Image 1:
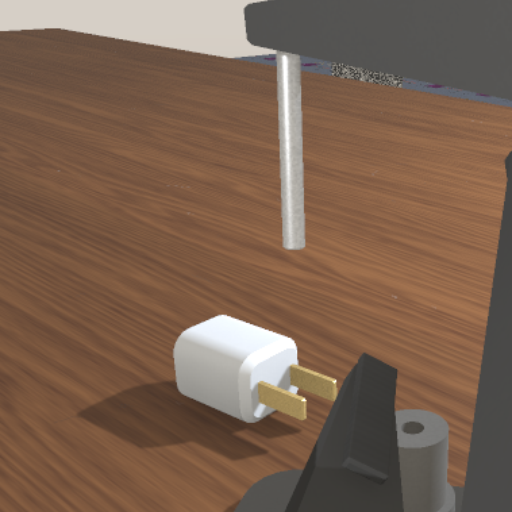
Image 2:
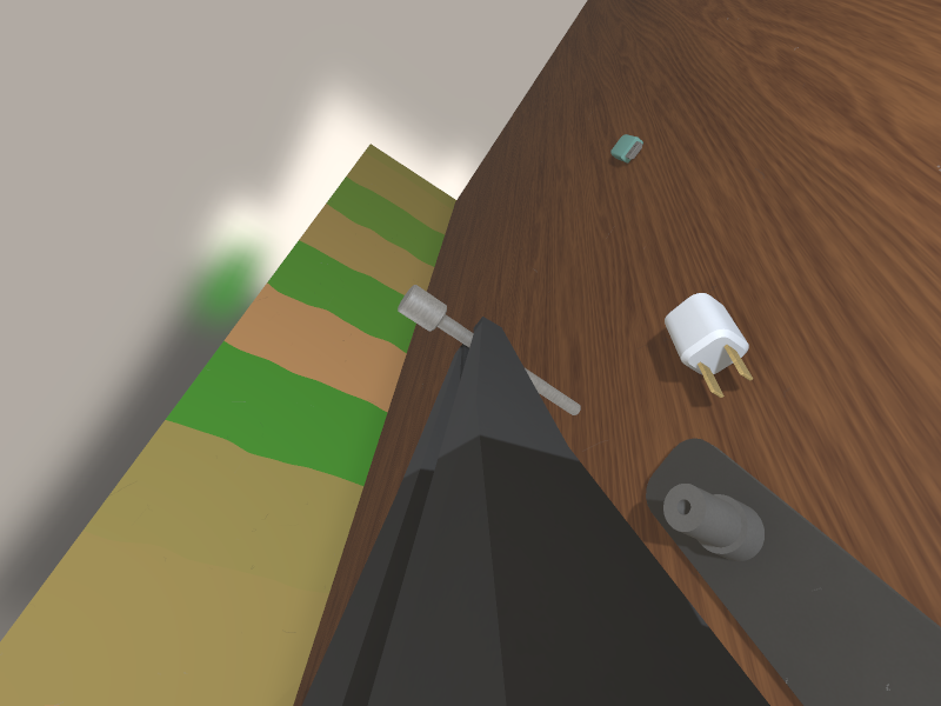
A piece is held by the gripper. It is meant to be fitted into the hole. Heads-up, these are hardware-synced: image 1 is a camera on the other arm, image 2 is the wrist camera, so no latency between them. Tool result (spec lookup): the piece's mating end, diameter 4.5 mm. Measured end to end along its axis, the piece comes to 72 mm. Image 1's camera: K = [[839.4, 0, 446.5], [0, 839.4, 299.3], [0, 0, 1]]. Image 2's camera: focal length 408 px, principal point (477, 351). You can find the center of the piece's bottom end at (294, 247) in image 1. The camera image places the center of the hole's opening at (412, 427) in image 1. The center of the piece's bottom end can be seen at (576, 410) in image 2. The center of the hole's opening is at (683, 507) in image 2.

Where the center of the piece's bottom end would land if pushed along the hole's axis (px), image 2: (649, 447)
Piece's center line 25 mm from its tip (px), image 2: (524, 375)
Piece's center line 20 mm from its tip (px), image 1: (291, 150)
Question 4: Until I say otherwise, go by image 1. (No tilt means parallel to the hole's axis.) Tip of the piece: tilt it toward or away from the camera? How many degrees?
Away, 5°
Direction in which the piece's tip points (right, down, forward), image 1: [-0.03, 0.95, 0.31]
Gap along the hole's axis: 37 mm
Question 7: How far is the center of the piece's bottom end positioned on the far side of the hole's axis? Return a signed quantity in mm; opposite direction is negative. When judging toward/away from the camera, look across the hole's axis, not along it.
+12
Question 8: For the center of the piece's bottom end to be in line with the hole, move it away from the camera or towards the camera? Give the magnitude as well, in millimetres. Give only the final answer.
12 mm towards
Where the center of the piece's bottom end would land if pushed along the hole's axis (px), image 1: (301, 402)
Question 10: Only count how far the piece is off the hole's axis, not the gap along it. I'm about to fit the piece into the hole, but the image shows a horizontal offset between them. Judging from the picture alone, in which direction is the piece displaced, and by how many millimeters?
Left, 24 mm.
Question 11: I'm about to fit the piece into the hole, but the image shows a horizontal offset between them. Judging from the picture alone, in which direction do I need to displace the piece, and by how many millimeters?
Right, 24 mm.
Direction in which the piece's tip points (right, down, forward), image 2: [0.79, 0.52, 0.34]
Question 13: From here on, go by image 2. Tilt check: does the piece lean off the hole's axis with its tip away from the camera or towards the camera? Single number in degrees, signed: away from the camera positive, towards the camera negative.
+1
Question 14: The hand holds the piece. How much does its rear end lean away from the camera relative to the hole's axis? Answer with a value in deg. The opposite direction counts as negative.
-1
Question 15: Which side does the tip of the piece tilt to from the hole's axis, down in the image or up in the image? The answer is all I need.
Down
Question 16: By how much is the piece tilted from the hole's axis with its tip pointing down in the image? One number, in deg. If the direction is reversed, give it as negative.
+5
